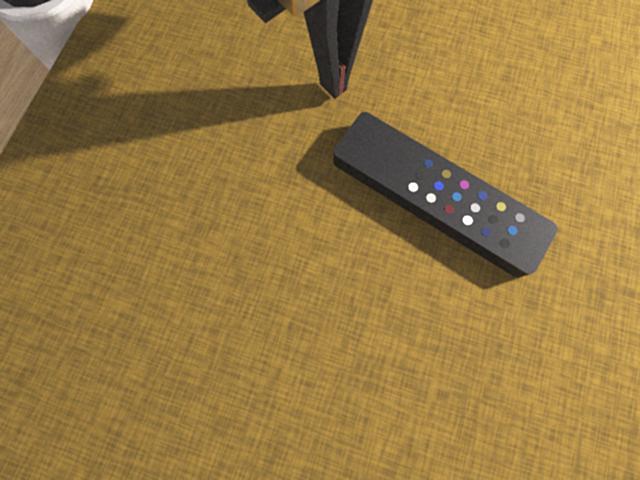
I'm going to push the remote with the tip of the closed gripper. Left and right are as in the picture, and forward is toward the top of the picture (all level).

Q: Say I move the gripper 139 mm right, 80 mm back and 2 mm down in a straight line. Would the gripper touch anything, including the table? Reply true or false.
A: false
